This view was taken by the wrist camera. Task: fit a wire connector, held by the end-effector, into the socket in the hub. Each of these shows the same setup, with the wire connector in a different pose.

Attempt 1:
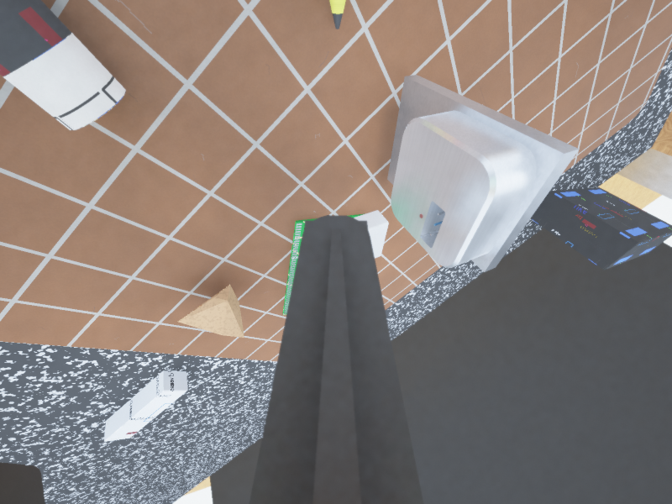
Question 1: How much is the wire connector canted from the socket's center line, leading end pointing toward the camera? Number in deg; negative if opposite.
-0.8
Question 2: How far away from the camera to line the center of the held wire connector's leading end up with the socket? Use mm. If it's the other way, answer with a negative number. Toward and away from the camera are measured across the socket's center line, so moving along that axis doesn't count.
-3.6
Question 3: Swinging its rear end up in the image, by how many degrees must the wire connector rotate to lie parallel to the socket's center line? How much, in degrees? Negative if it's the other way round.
1.0
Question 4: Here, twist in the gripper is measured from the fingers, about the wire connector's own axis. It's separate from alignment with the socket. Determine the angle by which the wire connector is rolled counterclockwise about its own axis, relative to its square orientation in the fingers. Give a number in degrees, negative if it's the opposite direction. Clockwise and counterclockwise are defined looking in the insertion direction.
-2.4
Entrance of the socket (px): (431, 225)
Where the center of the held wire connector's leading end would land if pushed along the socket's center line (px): (424, 219)
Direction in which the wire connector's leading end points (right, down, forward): [0.90, -0.32, 0.30]

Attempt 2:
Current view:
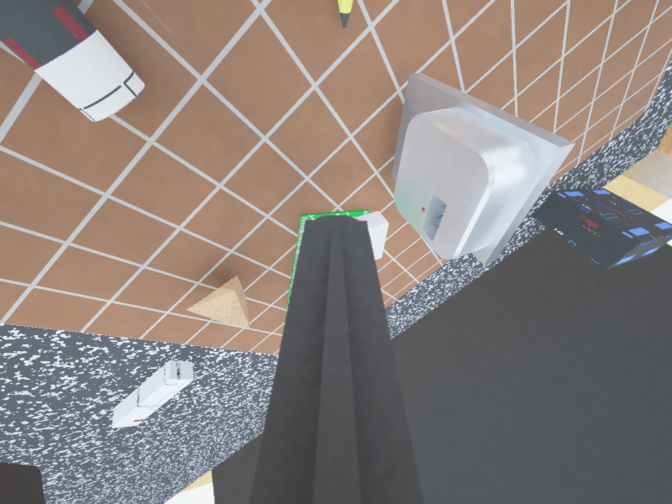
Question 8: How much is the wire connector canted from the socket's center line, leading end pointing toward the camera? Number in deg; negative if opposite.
0.0
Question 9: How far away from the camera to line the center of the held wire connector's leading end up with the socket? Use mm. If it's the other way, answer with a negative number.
0.0
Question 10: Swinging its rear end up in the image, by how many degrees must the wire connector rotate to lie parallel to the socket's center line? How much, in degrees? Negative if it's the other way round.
0.0
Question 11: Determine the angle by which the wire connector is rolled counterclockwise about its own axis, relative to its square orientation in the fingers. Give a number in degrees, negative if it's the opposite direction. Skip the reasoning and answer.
0.0
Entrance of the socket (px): (433, 218)
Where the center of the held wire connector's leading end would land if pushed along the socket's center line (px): (433, 218)
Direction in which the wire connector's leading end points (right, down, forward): [0.92, -0.29, 0.27]

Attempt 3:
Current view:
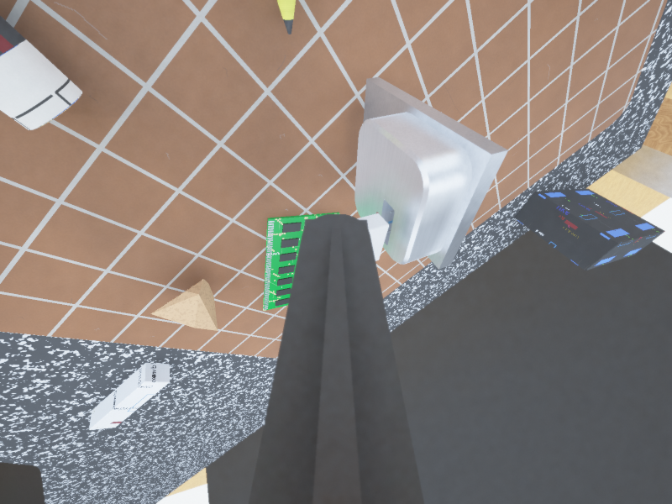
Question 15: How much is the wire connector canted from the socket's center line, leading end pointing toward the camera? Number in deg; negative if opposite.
-6.0
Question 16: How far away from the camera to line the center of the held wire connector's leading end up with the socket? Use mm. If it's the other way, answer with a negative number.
3.8
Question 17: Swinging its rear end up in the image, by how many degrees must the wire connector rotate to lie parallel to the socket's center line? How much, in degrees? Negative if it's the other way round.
-1.5
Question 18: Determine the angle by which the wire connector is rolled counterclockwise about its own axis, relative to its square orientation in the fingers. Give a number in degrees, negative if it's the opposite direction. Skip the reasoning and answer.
-0.1
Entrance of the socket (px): (385, 223)
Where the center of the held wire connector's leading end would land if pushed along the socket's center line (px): (393, 232)
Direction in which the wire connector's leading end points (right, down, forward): [0.89, -0.26, 0.37]

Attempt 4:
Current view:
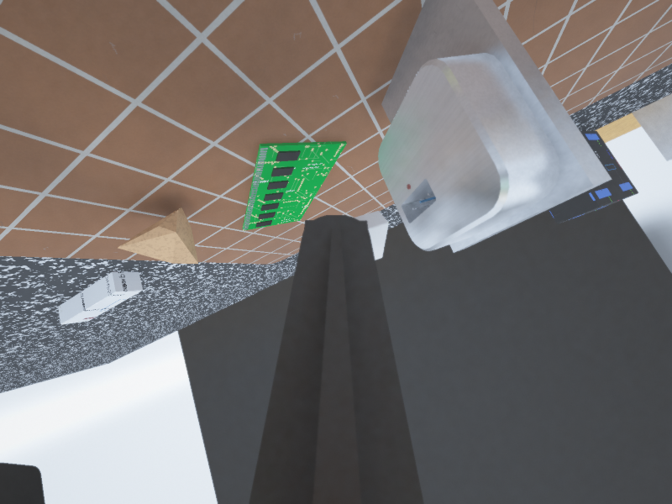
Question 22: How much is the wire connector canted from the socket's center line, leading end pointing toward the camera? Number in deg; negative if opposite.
0.8
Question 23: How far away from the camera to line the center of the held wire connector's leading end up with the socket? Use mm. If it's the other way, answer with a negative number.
-14.1
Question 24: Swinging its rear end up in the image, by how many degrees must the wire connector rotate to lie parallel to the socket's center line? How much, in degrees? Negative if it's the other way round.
0.0
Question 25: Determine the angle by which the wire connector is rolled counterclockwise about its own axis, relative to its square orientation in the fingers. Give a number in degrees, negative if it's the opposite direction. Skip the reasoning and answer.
0.0
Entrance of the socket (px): (416, 202)
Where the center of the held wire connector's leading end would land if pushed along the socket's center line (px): (403, 227)
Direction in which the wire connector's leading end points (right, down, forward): [0.92, -0.29, 0.25]

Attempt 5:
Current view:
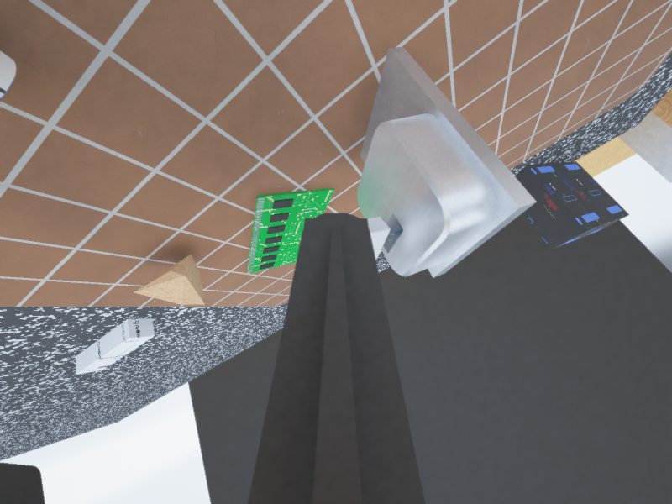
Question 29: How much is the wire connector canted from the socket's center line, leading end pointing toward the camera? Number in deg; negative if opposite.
-10.7
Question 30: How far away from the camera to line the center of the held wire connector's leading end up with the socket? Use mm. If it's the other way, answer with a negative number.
-2.1
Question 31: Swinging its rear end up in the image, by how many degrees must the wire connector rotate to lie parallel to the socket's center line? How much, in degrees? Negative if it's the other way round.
-5.2
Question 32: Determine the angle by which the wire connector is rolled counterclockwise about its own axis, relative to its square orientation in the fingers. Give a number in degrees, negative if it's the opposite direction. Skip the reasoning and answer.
-3.6
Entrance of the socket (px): (390, 234)
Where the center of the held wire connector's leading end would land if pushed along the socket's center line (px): (388, 236)
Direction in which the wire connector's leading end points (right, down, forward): [0.87, -0.19, 0.45]

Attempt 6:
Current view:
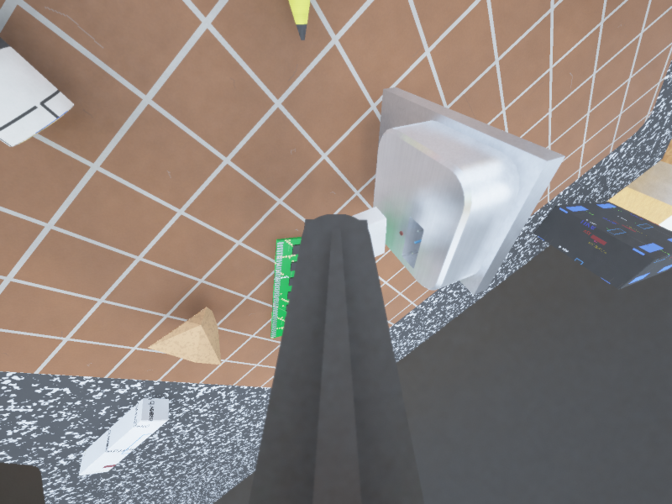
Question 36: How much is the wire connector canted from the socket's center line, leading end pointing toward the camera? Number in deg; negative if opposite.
4.7
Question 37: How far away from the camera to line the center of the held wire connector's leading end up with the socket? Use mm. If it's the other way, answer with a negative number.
-7.3
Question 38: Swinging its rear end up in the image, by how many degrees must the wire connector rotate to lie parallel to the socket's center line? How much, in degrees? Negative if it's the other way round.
4.6
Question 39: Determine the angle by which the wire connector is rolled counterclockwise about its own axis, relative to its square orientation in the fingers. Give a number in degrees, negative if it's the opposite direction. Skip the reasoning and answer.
0.0
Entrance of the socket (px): (411, 243)
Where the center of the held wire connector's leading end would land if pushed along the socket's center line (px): (396, 225)
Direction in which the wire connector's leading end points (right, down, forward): [0.91, -0.37, 0.19]

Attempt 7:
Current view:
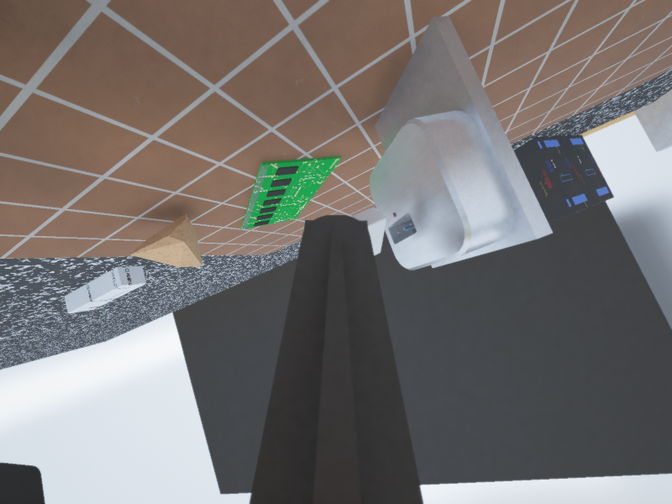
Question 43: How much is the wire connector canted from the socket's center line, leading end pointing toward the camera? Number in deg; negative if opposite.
-5.0
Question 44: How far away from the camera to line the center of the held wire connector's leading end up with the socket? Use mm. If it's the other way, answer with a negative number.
-0.3
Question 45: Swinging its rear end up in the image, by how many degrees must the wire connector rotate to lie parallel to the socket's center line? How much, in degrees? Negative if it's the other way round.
6.5
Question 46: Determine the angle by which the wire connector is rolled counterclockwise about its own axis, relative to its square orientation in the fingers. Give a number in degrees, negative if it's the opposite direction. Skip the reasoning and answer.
0.0
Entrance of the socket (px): (401, 229)
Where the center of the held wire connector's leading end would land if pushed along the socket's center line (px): (399, 224)
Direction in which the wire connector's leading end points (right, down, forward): [0.85, -0.39, 0.35]

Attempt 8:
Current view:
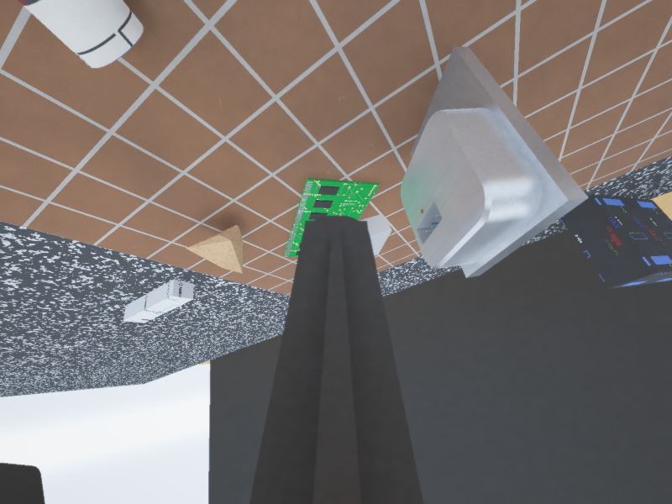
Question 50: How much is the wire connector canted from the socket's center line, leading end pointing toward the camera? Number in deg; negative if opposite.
-6.9
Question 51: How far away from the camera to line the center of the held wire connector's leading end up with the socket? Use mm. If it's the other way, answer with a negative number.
1.0
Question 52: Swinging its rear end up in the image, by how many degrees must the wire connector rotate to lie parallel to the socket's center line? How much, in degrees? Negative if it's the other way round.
8.9
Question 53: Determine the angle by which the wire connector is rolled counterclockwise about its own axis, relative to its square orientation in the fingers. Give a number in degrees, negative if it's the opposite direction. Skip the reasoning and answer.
-16.1
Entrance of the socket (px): (428, 224)
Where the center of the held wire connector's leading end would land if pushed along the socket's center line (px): (429, 228)
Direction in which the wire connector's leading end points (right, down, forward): [0.92, -0.29, 0.27]
